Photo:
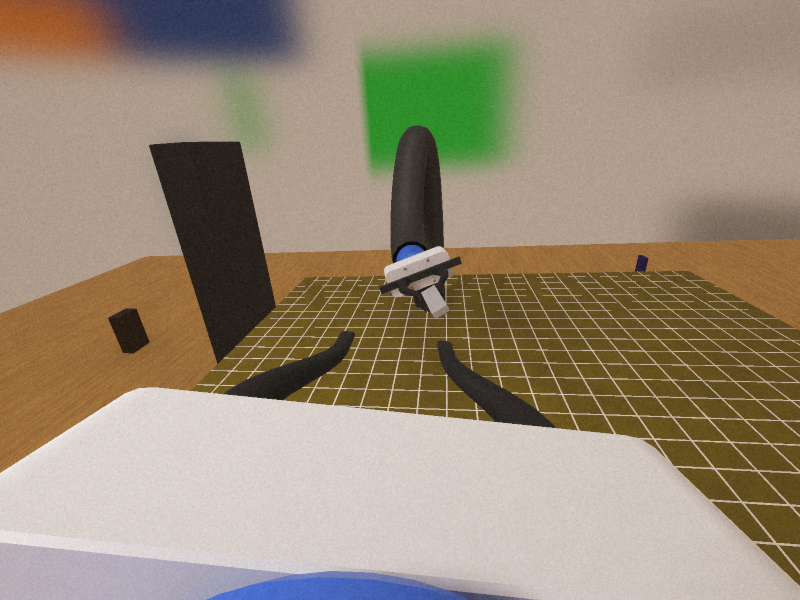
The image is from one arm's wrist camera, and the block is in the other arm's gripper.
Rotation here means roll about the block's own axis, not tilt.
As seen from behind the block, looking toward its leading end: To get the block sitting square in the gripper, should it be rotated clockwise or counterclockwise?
counterclockwise
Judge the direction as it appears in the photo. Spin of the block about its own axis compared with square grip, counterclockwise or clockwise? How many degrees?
10° counterclockwise
